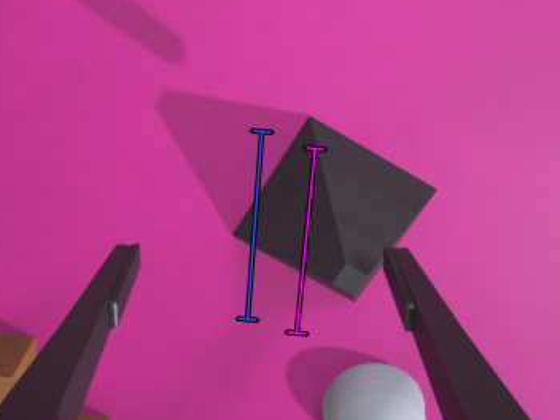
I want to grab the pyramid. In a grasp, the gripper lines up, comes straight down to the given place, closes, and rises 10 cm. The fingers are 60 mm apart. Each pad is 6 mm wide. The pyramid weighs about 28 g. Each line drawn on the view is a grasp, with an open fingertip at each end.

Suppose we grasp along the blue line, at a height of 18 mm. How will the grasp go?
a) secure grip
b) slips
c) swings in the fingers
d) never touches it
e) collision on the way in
d
